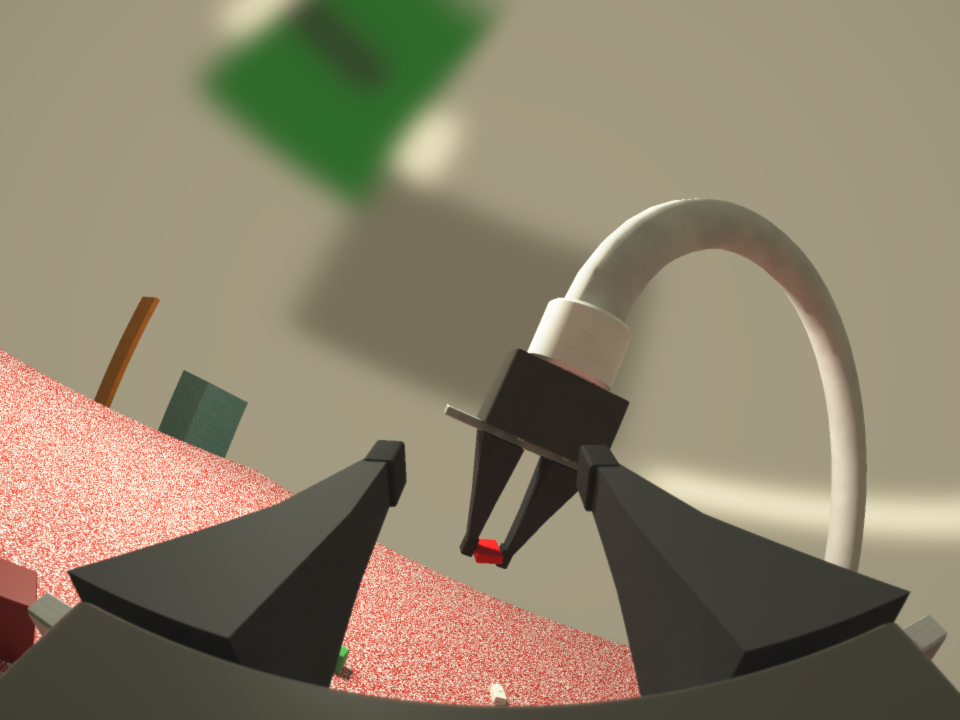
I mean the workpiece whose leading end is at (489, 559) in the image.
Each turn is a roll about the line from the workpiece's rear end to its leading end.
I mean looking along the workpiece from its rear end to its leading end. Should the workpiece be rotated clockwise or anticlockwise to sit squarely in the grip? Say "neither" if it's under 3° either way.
anticlockwise
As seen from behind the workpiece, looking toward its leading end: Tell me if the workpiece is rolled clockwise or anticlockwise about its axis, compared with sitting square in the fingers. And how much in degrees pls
18° clockwise
